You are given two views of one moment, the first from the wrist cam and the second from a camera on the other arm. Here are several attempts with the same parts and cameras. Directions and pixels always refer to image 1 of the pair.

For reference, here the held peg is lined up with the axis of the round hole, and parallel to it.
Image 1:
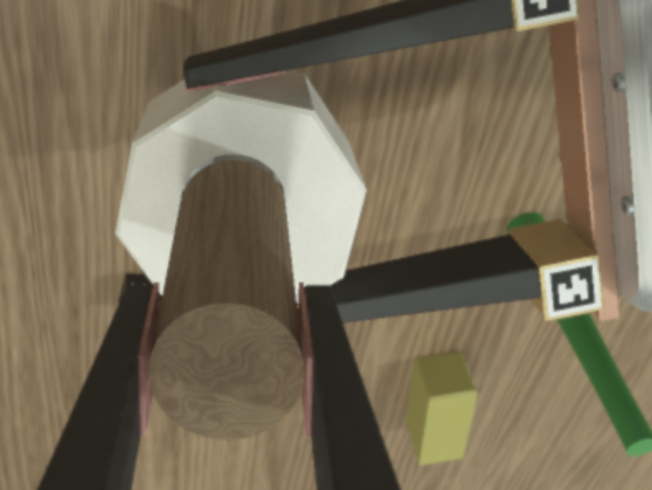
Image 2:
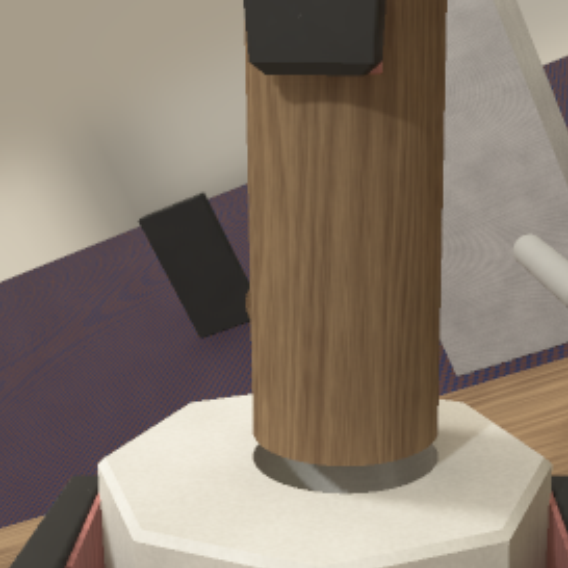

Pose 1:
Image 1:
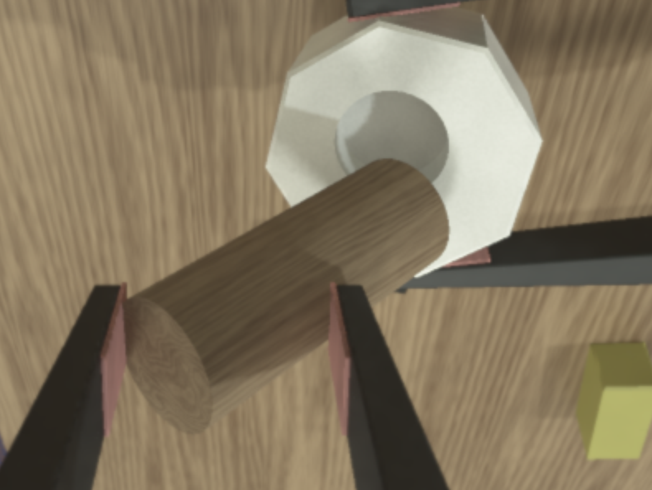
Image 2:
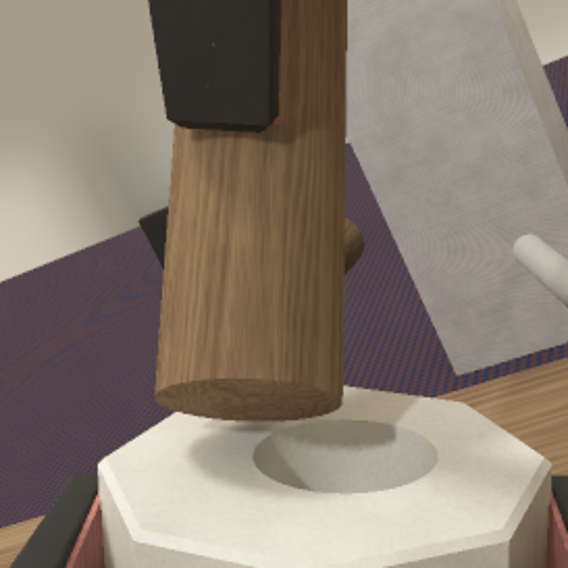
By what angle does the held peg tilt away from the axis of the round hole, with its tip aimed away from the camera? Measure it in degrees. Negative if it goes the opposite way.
-9
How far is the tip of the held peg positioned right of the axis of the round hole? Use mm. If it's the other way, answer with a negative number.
4.5
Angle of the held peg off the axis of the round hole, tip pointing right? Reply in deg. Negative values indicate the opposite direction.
32
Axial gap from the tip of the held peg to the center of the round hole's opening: 8.4 mm

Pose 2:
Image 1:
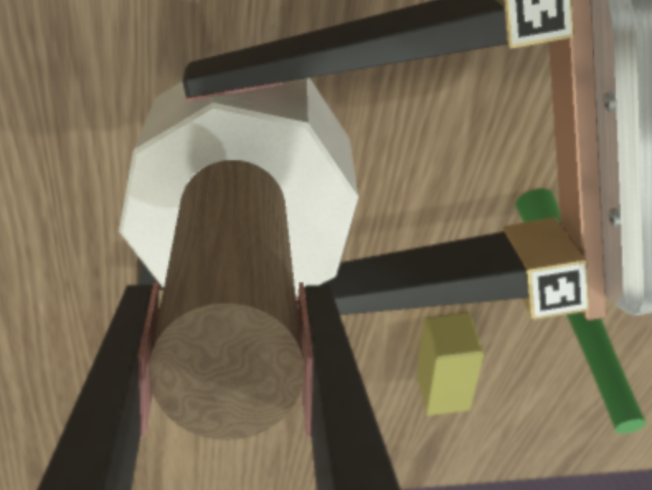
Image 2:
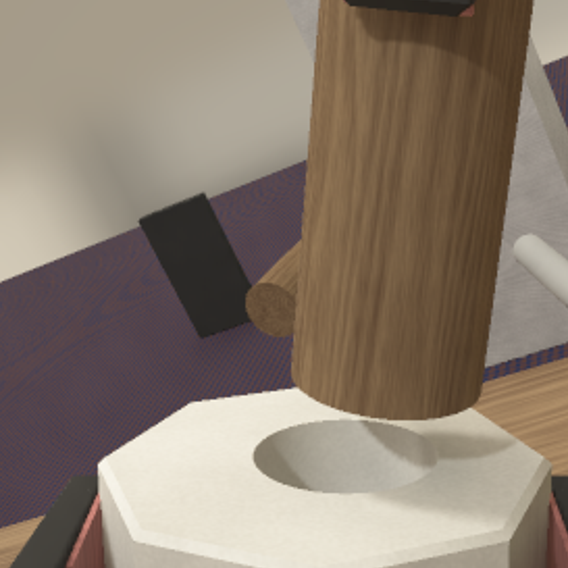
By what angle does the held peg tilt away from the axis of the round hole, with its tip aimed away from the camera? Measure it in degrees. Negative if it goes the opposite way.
6
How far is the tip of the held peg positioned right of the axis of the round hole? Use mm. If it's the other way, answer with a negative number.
0.9
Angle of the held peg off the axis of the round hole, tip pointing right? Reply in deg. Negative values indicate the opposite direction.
-2
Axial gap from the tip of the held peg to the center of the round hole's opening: 12.7 mm

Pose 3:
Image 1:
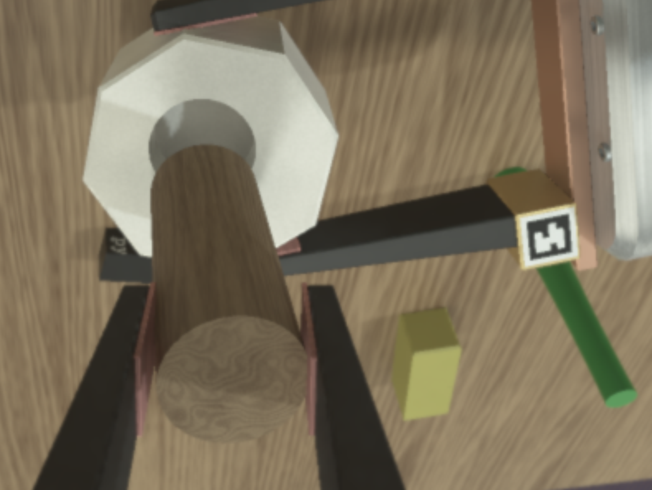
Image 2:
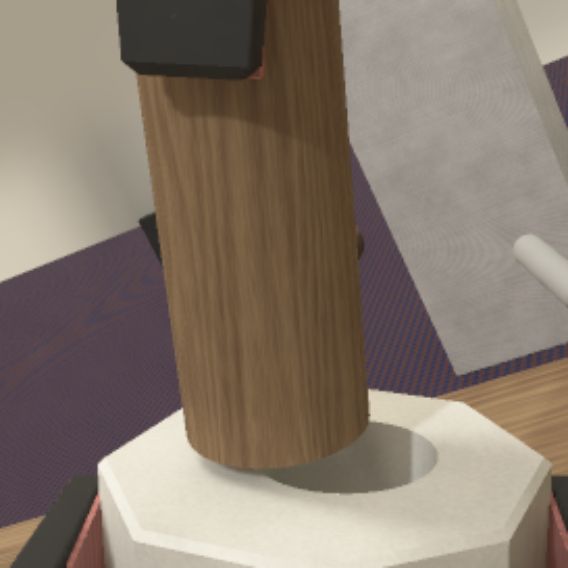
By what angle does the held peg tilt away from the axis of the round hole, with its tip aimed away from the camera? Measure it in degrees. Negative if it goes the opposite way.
-2
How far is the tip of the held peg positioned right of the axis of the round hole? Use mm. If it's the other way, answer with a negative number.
1.8
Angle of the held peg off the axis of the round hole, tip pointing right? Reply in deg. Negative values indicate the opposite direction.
-7
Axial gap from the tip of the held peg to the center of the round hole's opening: 4.5 mm

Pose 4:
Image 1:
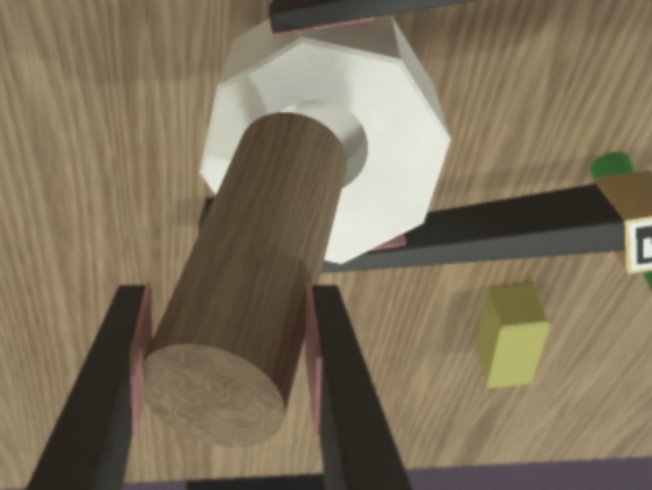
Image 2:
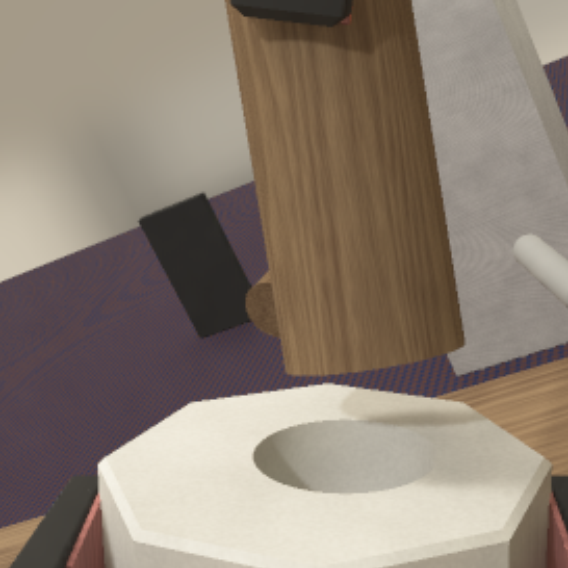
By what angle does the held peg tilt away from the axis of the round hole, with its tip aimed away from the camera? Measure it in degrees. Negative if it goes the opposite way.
-12
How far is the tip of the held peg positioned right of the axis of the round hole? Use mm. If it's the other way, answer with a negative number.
-5.7
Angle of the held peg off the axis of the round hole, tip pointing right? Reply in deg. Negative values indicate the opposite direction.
9
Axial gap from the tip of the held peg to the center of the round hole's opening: 13.4 mm

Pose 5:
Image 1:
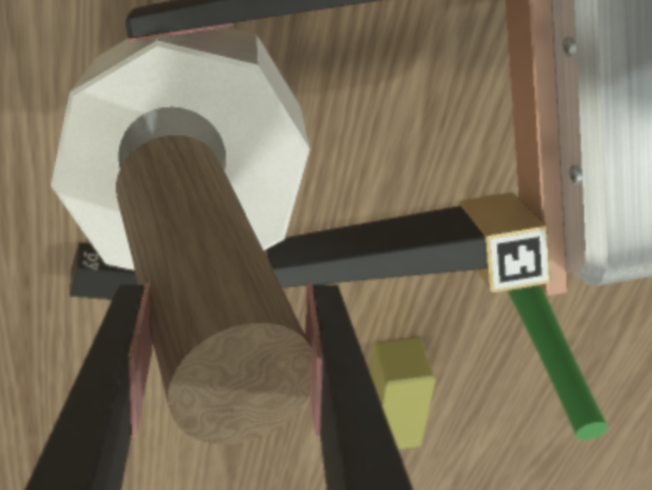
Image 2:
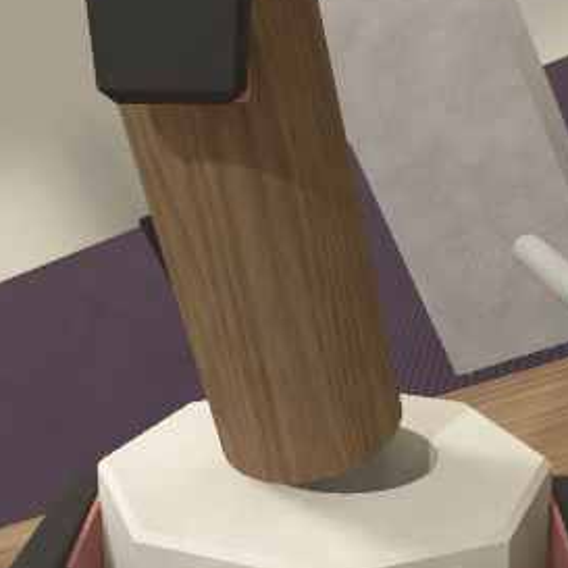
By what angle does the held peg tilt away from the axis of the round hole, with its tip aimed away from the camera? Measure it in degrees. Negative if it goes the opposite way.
-5
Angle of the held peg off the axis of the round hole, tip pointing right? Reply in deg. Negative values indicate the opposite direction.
-17
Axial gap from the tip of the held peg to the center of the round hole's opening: 4.3 mm
